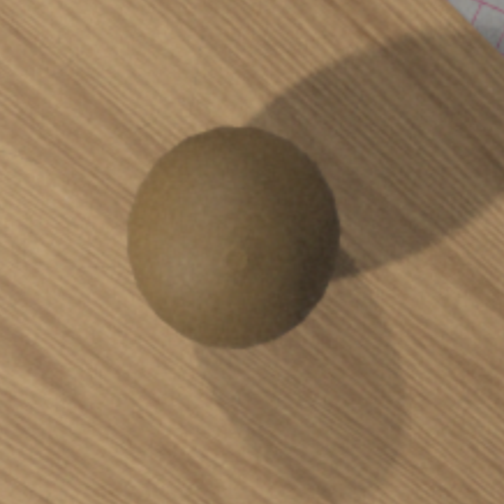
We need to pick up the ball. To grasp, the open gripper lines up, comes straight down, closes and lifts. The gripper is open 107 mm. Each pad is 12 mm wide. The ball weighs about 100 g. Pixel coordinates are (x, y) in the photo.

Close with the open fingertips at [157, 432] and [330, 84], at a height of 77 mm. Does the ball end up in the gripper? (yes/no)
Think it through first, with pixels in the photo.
Way in: clear.
Between the pads: nothing. They close 7 mm short of it.
Answer: no
